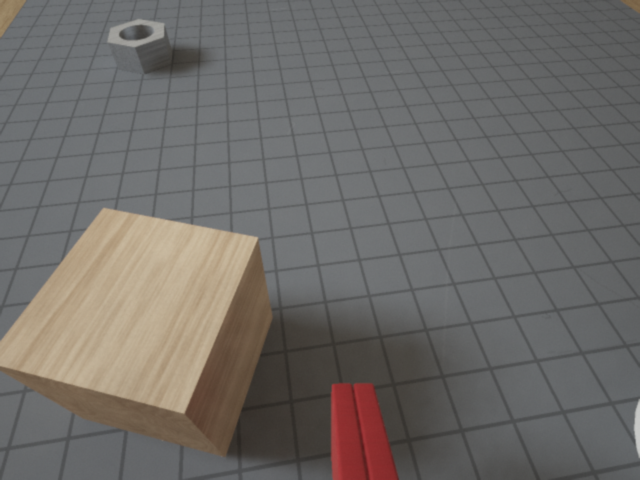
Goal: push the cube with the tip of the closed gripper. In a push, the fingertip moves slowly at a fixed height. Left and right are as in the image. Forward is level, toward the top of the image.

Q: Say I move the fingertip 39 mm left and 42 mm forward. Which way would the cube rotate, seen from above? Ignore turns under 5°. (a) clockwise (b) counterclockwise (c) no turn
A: b

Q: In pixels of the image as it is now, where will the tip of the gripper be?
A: (229, 286)
